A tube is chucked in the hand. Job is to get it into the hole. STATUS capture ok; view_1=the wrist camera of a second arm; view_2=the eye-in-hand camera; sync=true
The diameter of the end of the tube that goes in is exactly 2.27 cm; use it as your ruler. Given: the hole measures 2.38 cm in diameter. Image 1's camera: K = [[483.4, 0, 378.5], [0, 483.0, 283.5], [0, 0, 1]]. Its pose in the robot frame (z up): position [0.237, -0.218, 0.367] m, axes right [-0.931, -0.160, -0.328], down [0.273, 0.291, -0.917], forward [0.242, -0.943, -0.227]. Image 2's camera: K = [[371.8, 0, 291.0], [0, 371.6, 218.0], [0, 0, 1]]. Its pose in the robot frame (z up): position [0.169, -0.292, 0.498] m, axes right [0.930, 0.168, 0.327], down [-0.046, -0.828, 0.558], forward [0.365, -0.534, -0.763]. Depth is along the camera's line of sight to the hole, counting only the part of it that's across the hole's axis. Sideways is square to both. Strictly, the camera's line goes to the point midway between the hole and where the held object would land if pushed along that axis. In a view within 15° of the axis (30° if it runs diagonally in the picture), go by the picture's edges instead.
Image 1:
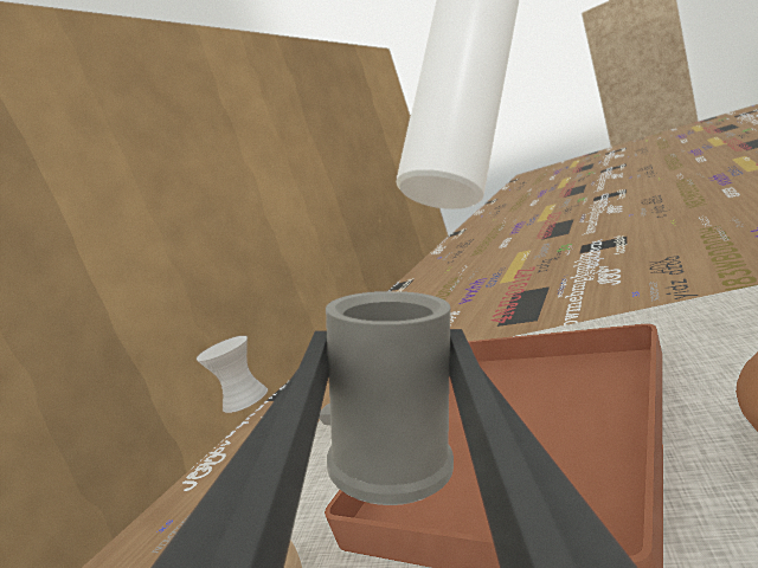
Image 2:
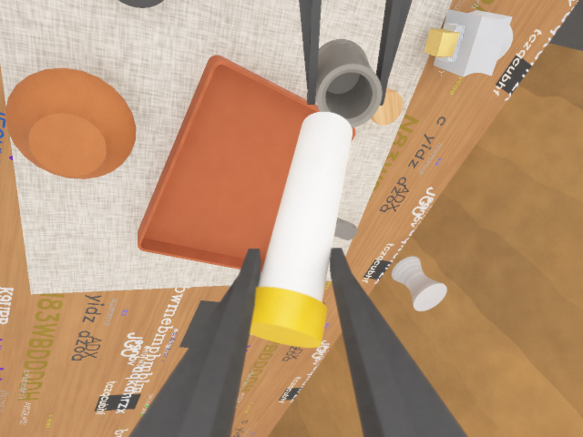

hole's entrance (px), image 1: [387, 305]
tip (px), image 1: [438, 193]
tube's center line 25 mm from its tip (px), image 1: [456, 107]
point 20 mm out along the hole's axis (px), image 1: [386, 229]
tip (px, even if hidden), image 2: [327, 129]
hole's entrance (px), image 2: [349, 97]
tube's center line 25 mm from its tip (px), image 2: [317, 173]
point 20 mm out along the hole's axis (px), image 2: [355, 113]
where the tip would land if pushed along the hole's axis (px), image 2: [322, 105]
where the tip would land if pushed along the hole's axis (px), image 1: [437, 301]
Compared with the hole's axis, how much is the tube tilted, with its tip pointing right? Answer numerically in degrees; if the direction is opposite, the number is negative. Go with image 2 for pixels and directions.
21
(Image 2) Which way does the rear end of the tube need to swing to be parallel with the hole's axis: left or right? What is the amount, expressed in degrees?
21° right
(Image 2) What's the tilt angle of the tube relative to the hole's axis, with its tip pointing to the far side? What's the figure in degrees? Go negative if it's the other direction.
-18
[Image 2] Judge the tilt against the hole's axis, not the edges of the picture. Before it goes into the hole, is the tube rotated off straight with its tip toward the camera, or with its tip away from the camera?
It's rotated with its tip toward the camera.
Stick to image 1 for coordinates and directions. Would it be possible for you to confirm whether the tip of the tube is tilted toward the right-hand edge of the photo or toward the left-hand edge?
It is tilted toward the left-hand edge.
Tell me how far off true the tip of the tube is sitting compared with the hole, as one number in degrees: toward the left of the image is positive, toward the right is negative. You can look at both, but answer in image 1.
11°
